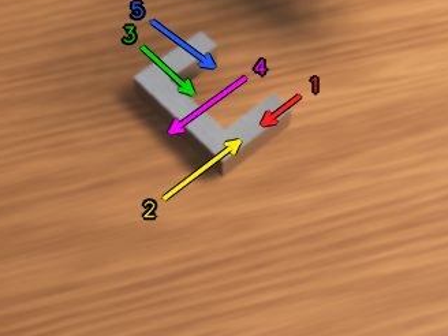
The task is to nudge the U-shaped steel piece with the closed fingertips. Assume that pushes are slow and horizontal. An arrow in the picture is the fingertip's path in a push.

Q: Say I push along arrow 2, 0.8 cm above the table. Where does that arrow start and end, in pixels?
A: From (164, 198) to (238, 141)

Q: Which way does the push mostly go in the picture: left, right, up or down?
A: right

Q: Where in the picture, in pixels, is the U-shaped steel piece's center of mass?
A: (203, 106)

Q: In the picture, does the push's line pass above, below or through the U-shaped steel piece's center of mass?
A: Below it

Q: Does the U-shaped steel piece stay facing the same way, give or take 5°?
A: No.
